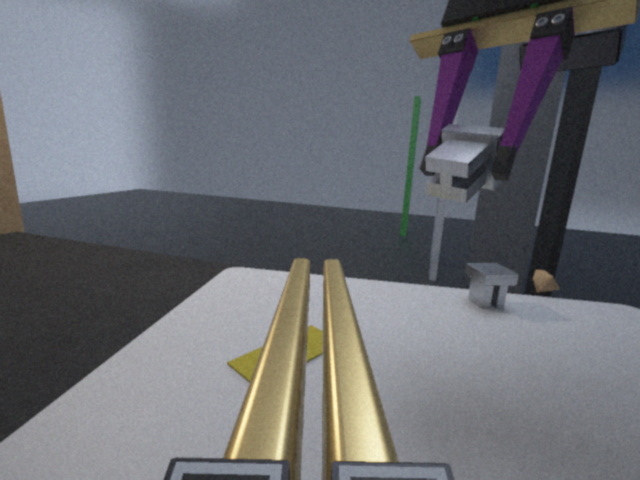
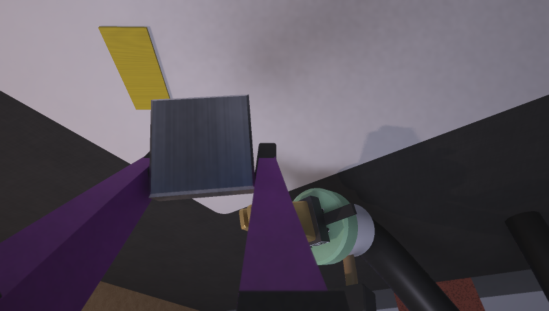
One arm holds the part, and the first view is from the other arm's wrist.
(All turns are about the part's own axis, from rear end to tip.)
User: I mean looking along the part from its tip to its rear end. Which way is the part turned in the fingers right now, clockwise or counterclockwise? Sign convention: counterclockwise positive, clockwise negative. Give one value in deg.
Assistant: -5
